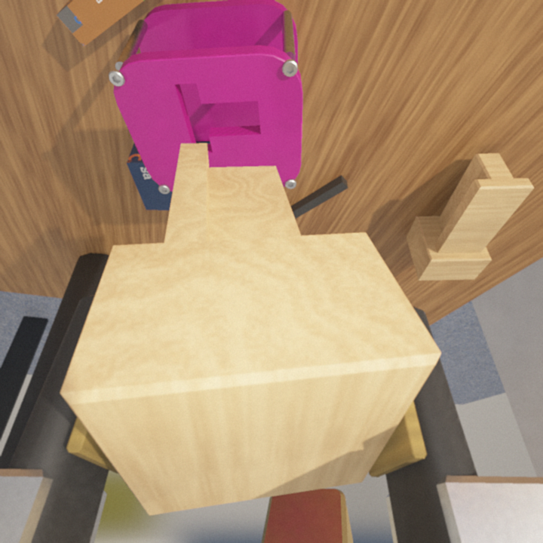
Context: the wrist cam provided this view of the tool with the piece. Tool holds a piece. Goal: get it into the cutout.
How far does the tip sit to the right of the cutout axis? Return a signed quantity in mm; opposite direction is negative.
+6.9

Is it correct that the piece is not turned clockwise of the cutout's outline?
No

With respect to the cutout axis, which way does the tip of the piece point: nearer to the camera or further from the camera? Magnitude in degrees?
Further, 17°

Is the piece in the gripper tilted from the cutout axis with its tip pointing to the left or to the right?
Left

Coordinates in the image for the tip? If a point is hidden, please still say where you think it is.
(231,185)

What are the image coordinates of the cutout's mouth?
(222,120)

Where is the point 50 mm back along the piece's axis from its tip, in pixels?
(240,267)

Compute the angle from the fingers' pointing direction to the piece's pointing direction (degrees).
14°

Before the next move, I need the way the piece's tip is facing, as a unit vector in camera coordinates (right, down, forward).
[-0.14, -0.65, 0.75]

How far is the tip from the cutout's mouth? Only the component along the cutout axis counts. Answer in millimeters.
41.7 mm

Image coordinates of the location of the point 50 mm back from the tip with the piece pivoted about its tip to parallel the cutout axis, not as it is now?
(220,298)

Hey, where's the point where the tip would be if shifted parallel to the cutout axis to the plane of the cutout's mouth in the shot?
(237,122)
